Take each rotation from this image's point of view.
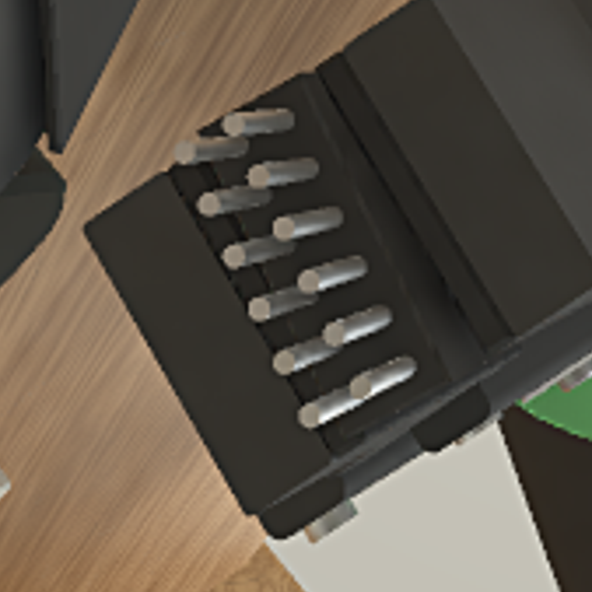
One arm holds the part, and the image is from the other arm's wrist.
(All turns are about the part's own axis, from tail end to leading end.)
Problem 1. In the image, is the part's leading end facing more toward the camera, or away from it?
Toward

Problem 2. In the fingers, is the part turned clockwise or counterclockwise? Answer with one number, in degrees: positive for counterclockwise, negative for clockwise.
-5

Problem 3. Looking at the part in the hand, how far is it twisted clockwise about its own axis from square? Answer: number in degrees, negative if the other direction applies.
5
